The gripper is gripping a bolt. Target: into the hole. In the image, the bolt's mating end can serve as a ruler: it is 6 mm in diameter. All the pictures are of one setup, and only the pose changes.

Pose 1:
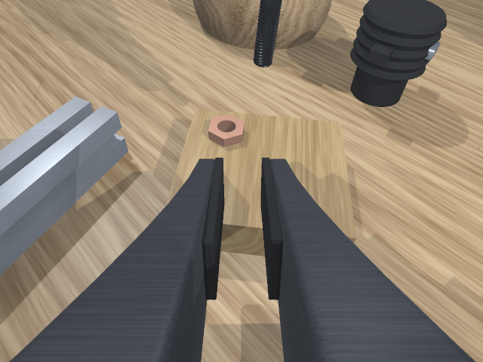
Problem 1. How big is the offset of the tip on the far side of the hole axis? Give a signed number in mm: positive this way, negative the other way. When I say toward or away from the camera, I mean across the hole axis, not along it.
+1.6

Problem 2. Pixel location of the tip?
(262, 62)

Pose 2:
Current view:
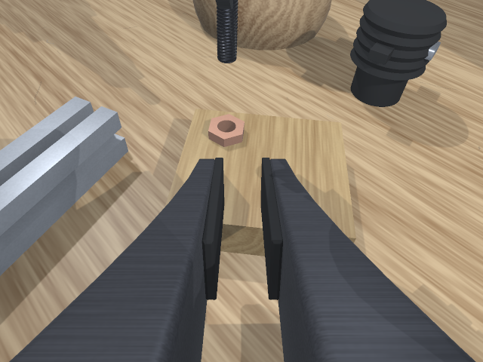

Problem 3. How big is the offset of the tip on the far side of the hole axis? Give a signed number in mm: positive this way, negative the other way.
0.0

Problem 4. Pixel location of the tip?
(227, 58)
